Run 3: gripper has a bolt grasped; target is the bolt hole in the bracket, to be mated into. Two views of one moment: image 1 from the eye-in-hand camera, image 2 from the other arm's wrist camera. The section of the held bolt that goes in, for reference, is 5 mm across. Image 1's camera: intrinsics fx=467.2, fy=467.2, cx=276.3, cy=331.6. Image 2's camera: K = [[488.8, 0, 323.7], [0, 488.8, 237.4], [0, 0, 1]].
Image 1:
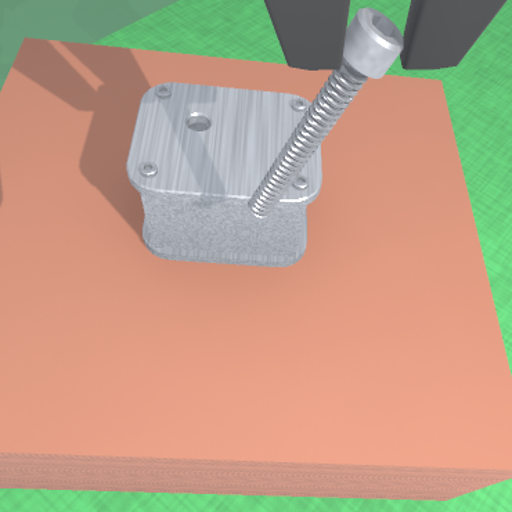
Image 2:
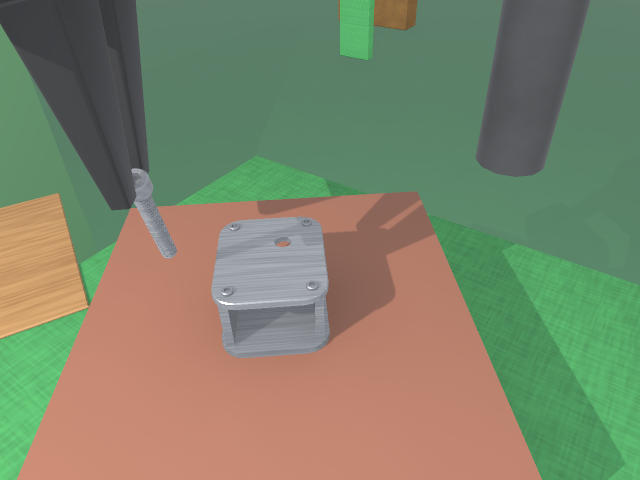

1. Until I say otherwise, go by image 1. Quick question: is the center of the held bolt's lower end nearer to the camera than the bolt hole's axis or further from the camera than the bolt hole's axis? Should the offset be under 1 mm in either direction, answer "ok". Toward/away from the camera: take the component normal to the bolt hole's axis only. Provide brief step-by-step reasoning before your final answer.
Image 1: tip at (258, 209), bolt hole at (198, 121)
Image 2: tip at (169, 252), bolt hole at (283, 240)
Let g be the gap along the axis, d the offset away from image 1's camera, and s the offset to the right in image 1
s ≈ 13.0 mm
In image 1 it looks -15.6 mm out along the axis: 0.78 g + 0.62 d - 0.04 s = -15.6
In image 2 it looks -36.8 mm across the axis (right is positive): 1.0 d + 0.02 s = -36.8
Solving: g = 10.1 mm, d = -37.1 mm
Answer: nearer
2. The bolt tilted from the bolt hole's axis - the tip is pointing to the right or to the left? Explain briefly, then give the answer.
Tip at (258, 209)
30 mm back along its center line: (346, 80)
If it were straight, that would be at (271, 60)
The difference has a component of 77.0 px to the right
At about 6.88 px/mm, that's 77.0 / 6.88 = 11.2 mm
Its tail end leans asin(11.2 / 30) = 22° that way, so its tip points to the left
Answer: left
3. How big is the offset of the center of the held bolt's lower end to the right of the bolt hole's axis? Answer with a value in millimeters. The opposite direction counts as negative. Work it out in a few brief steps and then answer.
Tip at (258, 209), bolt hole at (198, 121)
Gap along the axis ≈ 10.2 mm
Pushed straight in, it lands at (255, 241)
Its miss has a component of 56.2 px to the right
Scale that way ≈ 4.32 px/mm
Offset = 56.2 / 4.32 = 13.0 mm
Answer: 13.0
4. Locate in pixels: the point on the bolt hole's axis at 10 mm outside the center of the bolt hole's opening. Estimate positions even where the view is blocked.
(196, 84)
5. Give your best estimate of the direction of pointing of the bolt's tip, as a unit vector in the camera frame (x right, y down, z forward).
[-0.46, 0.42, 0.78]
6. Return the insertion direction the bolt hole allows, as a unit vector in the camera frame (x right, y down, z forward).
[-0.10, 0.46, 0.88]
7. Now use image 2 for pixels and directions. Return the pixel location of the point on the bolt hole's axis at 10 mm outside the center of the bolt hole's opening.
(281, 218)
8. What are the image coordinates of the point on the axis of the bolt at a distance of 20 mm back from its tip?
(152, 218)
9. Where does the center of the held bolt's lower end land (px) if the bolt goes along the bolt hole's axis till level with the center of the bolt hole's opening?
(175, 275)
